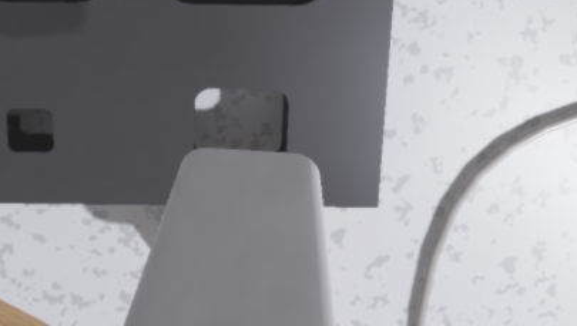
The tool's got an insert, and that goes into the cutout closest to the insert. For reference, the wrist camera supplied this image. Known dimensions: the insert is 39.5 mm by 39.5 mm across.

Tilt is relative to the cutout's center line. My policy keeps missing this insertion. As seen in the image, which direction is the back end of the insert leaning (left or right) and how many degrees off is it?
Left, 7 degrees

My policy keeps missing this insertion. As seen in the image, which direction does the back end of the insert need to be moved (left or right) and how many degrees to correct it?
Right, 7 degrees

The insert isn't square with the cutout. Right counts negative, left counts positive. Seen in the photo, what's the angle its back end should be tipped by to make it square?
-7°

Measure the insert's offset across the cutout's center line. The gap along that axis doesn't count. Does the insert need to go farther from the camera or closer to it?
Farther from the camera, by 13.4 mm.

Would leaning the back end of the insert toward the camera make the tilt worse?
Yes
